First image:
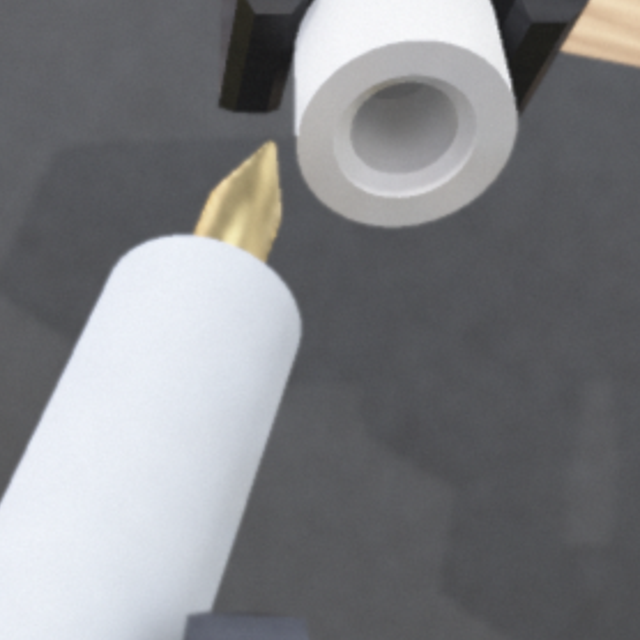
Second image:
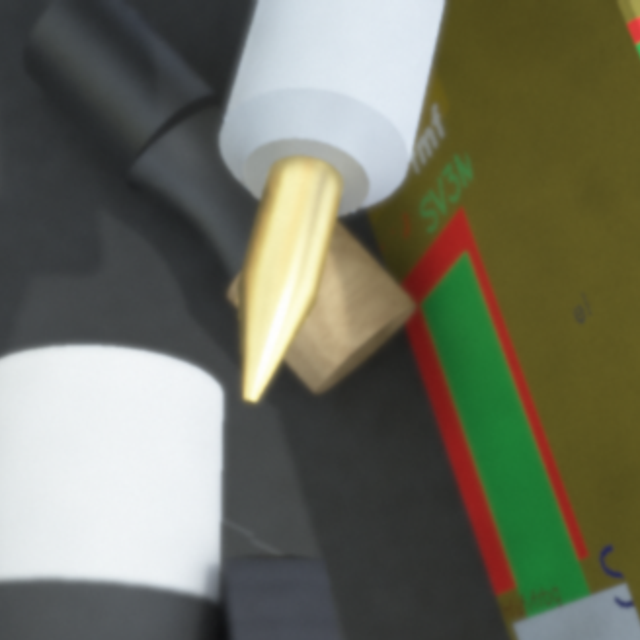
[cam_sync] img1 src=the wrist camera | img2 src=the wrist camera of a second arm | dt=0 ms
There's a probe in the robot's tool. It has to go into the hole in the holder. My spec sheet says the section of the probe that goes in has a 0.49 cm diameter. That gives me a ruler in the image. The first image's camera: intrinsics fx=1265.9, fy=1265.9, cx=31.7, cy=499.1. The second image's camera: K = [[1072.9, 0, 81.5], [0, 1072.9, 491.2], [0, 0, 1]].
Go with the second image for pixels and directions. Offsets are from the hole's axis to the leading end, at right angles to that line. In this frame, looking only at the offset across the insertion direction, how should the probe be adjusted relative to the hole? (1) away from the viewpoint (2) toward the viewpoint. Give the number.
2

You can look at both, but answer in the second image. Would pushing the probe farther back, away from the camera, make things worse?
Yes

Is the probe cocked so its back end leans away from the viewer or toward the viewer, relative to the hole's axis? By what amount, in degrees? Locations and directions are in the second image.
4° away

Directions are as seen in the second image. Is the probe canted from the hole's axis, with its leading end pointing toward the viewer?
Yes

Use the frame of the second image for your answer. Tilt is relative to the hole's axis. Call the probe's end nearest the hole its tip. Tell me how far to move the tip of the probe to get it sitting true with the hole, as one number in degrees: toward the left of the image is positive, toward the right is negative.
-13°

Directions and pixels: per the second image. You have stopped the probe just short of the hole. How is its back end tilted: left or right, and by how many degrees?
Right, 13°

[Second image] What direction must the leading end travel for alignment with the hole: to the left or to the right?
Left

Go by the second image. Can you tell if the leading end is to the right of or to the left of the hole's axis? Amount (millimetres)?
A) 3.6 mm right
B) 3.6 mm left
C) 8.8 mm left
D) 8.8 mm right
D

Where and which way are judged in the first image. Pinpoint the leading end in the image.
[270, 146]

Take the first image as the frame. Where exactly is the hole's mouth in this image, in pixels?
[404, 138]

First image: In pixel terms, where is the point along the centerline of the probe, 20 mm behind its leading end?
[191, 341]

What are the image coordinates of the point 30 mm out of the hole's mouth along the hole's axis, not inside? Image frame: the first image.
[443, 457]

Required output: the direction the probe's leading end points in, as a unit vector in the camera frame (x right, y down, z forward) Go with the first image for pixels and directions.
[0.34, -0.74, 0.58]

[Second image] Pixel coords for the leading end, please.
[249, 401]

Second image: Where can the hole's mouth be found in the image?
[97, 395]

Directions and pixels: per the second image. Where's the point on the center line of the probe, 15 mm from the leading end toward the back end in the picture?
[302, 190]

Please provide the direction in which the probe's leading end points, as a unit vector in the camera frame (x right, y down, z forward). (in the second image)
[-0.27, 0.91, -0.31]

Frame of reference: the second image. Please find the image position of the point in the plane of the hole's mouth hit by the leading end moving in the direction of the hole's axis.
[249, 409]

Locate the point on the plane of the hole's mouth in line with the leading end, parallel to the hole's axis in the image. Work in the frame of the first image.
[270, 142]

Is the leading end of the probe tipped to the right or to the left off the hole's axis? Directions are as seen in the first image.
Right
